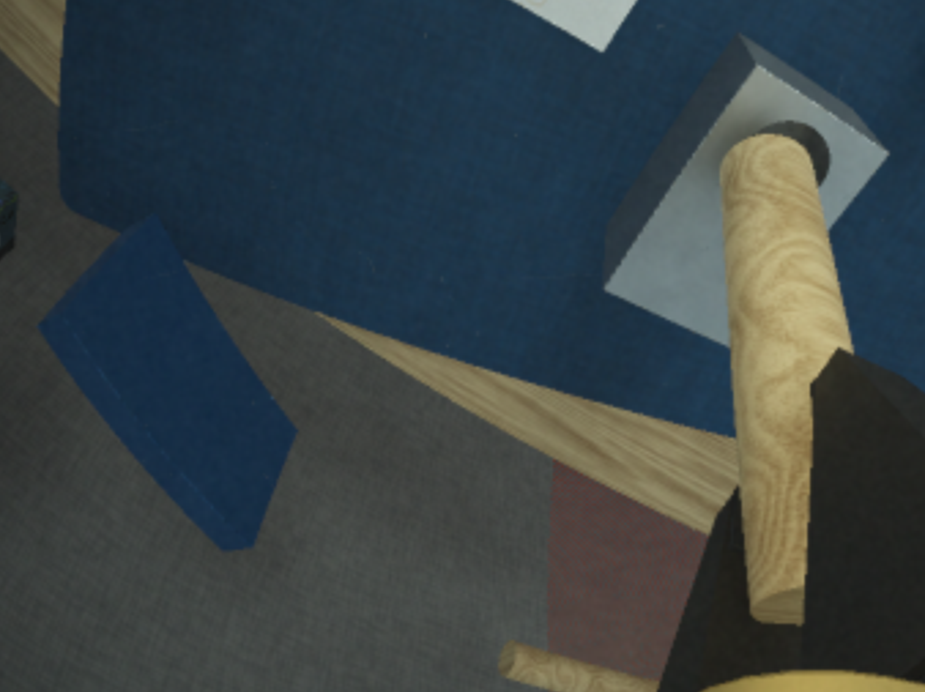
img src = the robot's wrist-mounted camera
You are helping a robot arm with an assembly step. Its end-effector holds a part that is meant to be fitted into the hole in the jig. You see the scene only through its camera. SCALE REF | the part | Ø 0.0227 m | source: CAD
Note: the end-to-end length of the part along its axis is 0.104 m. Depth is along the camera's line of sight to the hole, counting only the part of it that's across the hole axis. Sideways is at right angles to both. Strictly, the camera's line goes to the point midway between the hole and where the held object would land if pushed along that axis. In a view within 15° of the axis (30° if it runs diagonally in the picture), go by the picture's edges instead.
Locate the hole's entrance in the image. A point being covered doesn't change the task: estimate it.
[785, 163]
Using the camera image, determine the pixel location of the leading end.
[766, 172]
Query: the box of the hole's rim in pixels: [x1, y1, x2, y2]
[740, 121, 830, 204]
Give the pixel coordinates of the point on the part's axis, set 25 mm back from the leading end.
[775, 242]
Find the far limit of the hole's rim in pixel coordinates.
[801, 200]
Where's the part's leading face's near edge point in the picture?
[748, 138]
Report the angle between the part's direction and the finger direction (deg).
18.9°
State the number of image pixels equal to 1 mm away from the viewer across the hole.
3.6
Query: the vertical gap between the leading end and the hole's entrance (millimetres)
4.2 mm
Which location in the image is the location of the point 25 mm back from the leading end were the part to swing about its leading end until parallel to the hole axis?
[786, 221]
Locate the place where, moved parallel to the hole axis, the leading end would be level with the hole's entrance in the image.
[763, 165]
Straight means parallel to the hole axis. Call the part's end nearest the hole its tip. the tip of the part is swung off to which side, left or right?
right
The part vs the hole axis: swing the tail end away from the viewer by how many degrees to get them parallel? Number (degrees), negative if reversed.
-9.5
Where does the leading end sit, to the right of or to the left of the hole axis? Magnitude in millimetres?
Left, 5.3 mm
